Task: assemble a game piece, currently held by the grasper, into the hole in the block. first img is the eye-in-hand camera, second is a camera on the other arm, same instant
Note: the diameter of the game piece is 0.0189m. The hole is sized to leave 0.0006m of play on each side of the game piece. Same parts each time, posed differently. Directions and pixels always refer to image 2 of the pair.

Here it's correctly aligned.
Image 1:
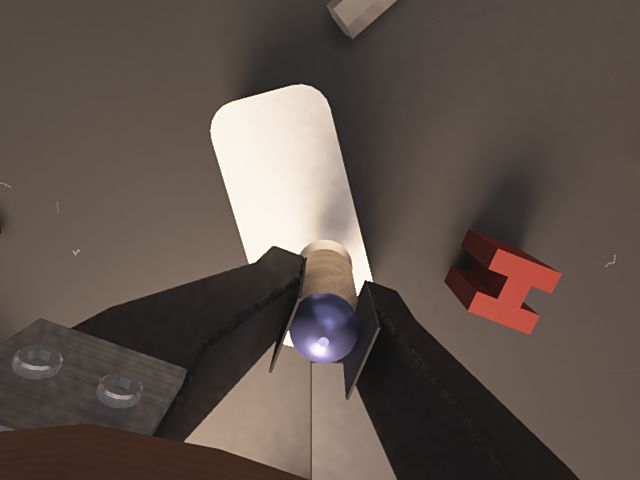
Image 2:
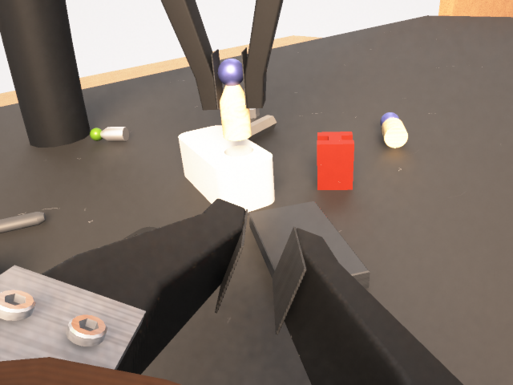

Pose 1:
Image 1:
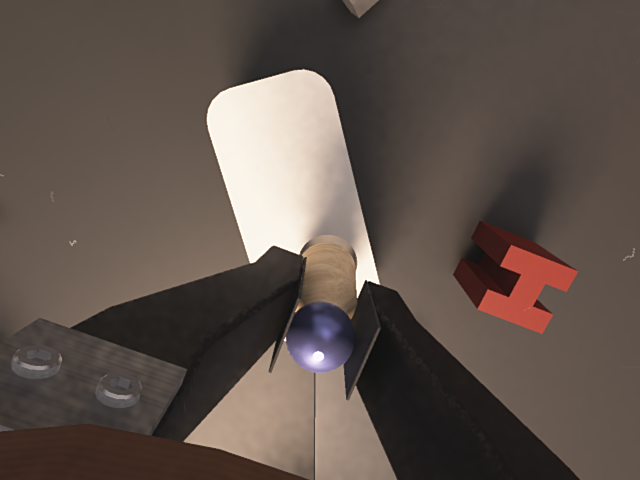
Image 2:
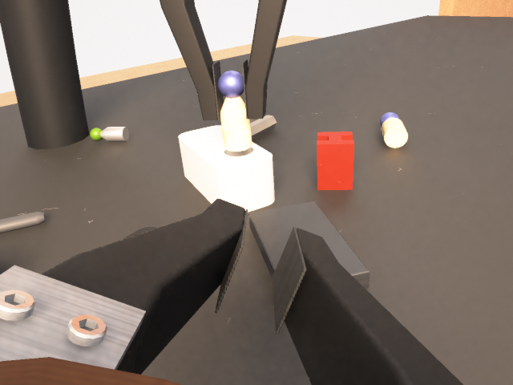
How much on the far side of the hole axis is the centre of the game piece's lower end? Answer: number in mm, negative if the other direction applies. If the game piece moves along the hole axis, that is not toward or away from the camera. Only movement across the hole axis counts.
-0.6
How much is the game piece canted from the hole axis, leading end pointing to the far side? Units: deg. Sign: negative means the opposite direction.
+4
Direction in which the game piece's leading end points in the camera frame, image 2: [0.07, 0.85, 0.52]

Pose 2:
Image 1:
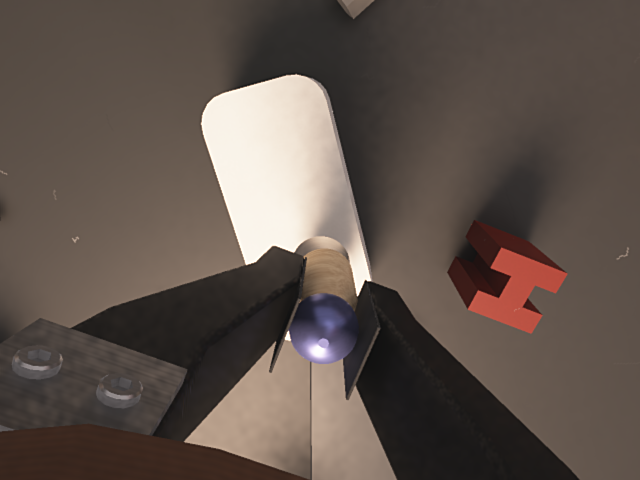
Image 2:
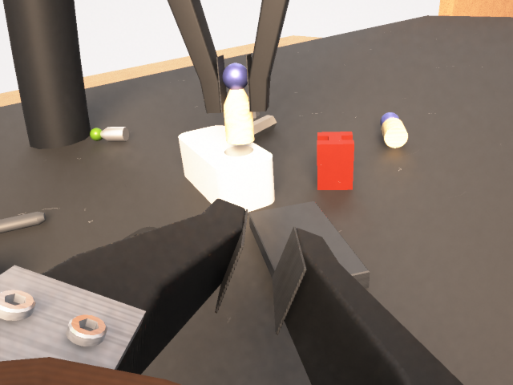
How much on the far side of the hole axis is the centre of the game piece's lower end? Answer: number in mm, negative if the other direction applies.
-1.1
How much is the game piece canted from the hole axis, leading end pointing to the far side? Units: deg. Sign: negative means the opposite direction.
-5
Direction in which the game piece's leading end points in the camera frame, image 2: [0.05, 0.92, 0.38]

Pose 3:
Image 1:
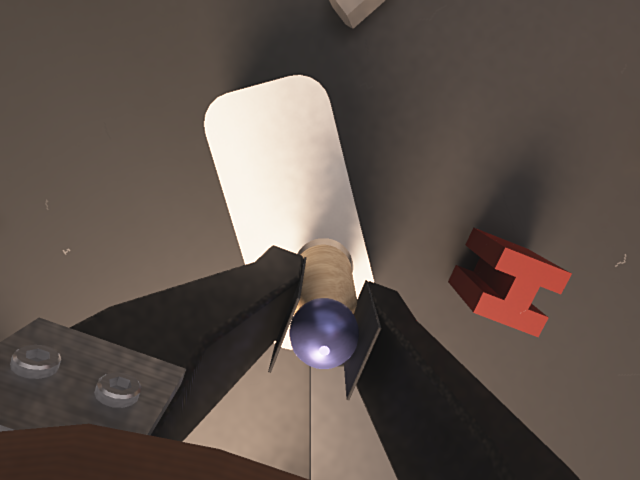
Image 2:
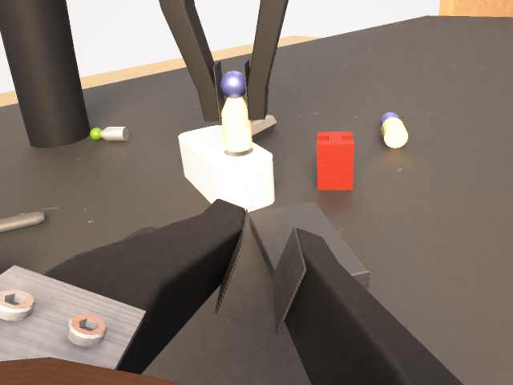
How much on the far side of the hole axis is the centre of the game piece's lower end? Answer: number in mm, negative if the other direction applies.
-0.4
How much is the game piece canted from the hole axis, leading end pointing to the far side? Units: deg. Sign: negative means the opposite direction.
+4
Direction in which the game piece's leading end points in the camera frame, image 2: [0.04, 0.85, 0.52]

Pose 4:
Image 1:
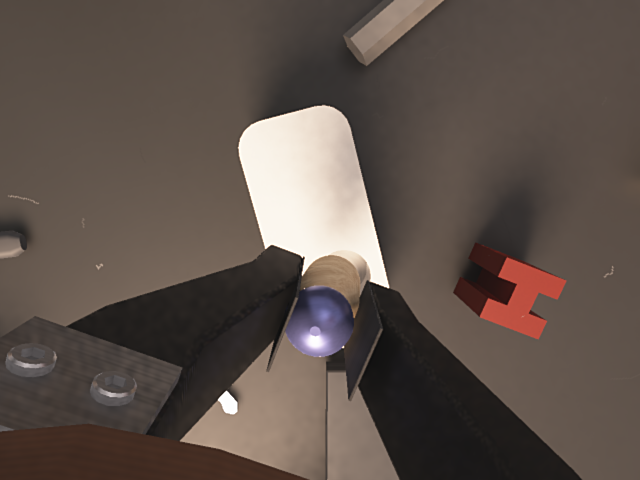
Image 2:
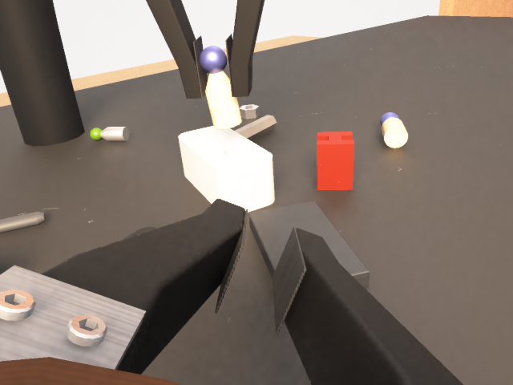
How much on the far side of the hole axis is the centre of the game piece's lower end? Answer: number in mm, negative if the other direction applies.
+1.5
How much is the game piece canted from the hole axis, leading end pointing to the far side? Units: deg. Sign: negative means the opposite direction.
-1
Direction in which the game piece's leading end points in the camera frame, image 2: [0.18, 0.87, 0.45]

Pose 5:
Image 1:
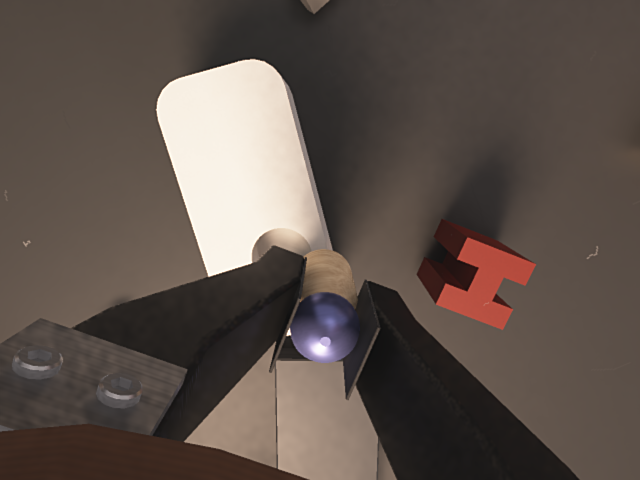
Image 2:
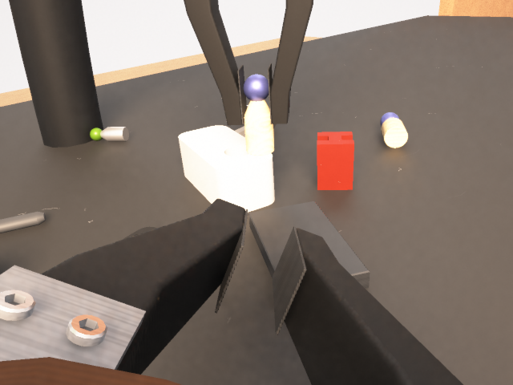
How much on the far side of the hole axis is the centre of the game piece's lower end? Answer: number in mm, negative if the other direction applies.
-3.5
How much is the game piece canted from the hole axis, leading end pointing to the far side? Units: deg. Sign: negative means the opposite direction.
0
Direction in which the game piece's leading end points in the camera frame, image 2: [0.06, 0.89, 0.45]
